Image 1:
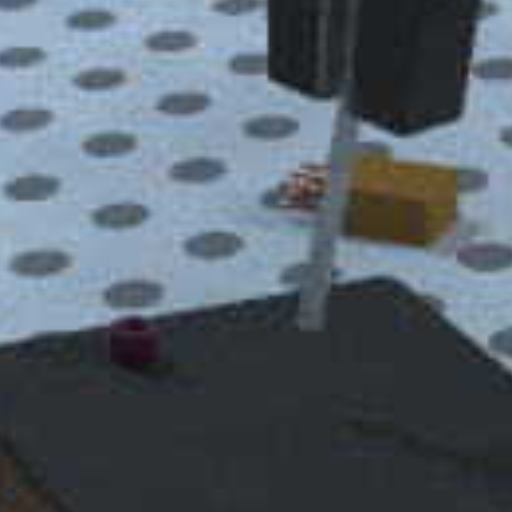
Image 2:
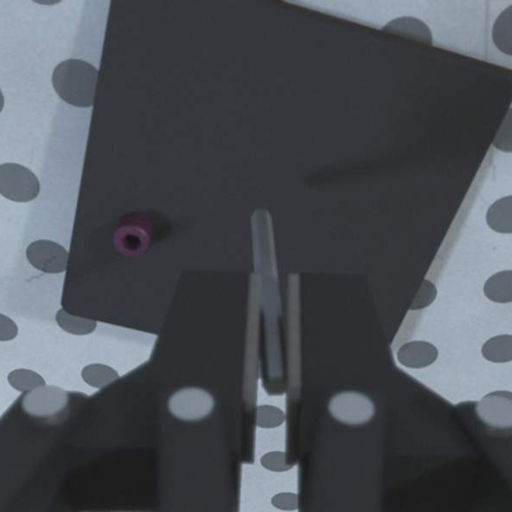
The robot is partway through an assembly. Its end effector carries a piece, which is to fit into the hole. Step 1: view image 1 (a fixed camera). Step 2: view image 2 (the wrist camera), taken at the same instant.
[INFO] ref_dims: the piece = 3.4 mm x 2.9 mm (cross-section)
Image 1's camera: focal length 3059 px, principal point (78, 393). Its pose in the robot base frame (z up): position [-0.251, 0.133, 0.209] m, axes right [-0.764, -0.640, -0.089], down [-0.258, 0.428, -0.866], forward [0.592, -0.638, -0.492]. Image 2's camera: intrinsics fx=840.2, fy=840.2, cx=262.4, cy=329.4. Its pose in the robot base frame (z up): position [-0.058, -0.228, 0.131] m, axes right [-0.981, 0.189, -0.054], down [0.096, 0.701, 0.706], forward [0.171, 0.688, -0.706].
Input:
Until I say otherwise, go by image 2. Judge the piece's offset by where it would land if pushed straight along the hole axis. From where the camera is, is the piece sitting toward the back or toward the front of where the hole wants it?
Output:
front

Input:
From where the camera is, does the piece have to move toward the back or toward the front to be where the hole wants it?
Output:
back

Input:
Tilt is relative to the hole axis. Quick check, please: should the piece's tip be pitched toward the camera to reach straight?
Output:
Yes

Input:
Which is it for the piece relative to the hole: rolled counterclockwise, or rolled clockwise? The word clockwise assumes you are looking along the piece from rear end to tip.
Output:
counterclockwise

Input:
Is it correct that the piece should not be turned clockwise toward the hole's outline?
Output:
No

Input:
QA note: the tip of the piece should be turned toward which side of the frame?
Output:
Right

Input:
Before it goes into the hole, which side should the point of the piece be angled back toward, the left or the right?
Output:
It should be angled back toward the right.

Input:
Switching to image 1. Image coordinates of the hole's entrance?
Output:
(134, 325)

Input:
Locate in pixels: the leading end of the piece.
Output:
(308, 327)

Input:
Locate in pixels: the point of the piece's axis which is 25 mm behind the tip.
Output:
(342, 149)

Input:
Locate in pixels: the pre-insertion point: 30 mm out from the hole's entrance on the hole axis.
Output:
(139, 118)

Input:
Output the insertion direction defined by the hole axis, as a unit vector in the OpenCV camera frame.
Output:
[-0.01, 0.89, 0.46]

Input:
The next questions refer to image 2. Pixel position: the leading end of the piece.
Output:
(261, 216)

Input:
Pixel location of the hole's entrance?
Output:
(131, 242)

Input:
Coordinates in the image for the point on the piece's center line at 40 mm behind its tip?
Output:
(272, 347)

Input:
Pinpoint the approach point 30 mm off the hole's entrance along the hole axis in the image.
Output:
(103, 349)

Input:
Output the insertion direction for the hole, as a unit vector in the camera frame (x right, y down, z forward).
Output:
[0.02, -0.63, 0.78]

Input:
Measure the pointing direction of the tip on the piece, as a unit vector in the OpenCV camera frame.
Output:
[-0.04, -0.53, 0.85]

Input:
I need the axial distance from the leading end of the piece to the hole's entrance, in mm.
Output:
5.9 mm

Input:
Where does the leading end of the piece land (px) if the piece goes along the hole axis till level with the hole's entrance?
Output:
(261, 198)

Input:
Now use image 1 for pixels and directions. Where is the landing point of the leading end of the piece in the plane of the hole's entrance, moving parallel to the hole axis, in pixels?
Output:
(306, 367)
